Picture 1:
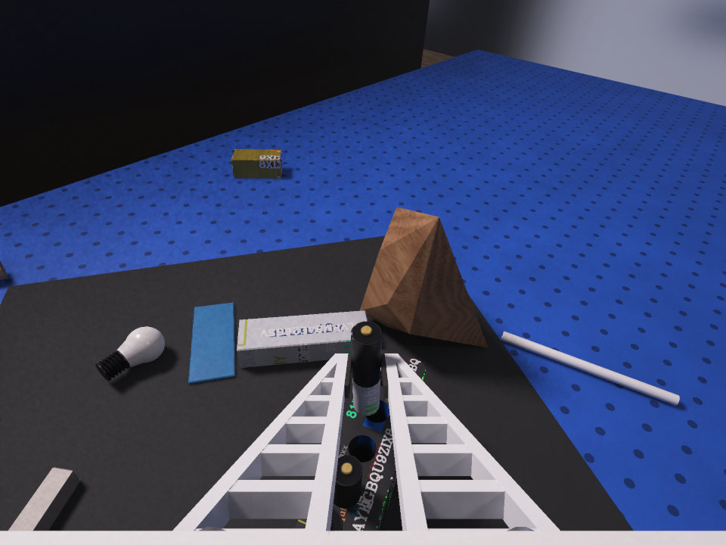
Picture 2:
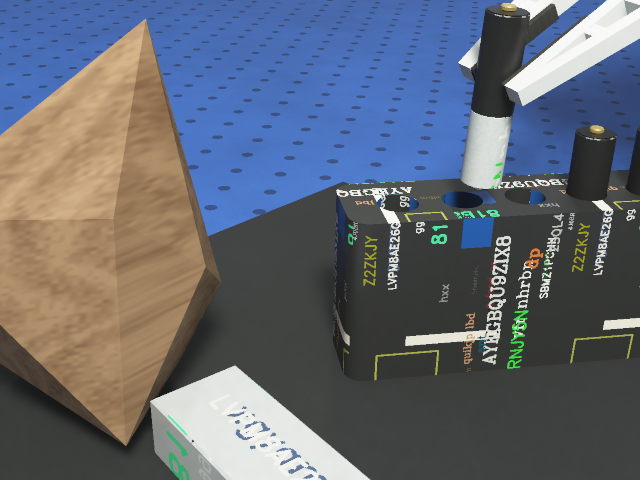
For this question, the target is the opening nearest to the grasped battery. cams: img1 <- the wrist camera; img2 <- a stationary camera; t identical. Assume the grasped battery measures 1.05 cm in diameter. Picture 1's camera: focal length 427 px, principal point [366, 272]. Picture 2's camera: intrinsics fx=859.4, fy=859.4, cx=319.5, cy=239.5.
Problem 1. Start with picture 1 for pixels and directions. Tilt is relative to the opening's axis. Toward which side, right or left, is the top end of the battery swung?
left
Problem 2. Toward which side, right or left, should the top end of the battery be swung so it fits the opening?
right
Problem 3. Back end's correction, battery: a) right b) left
a
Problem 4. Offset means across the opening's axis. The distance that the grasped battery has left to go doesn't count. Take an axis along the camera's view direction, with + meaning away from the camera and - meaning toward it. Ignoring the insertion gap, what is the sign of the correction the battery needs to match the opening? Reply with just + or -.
+
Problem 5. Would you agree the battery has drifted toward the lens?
Yes
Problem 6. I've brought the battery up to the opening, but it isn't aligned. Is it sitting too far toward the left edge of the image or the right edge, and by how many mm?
The left edge, 4.5 mm
